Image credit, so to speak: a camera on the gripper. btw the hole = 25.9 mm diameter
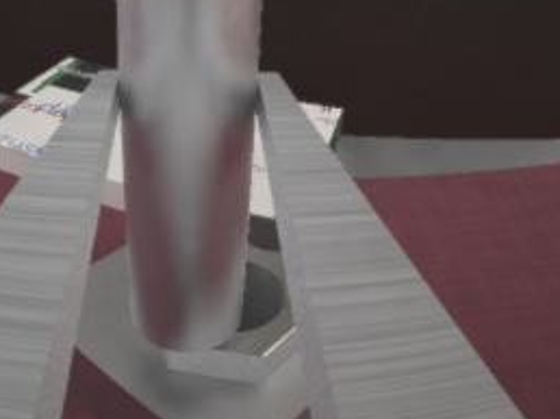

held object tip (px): (186, 312)
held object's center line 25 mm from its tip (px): (186, 233)
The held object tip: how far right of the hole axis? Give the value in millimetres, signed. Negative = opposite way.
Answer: -10
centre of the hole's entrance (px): (231, 293)
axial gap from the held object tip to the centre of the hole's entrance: 2 mm
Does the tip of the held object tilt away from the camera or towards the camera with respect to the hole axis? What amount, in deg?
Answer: 0°
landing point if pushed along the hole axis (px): (186, 316)
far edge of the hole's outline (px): (230, 259)
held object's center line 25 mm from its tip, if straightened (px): (186, 233)
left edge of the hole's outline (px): (177, 292)
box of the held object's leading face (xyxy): [131, 276, 241, 351]
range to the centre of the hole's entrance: 16.0 cm
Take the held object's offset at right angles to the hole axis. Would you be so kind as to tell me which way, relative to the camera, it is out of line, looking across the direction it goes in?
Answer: Toward the camera
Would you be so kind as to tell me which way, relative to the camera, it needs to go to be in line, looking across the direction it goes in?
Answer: Away from the camera
